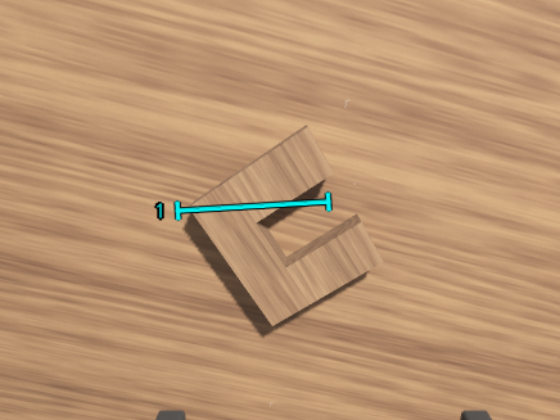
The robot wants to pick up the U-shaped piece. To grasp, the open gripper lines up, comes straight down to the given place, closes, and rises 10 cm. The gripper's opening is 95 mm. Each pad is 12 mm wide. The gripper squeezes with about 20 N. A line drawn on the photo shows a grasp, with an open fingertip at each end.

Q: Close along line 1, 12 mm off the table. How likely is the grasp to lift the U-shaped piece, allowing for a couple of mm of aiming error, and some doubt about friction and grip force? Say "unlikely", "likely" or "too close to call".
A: likely
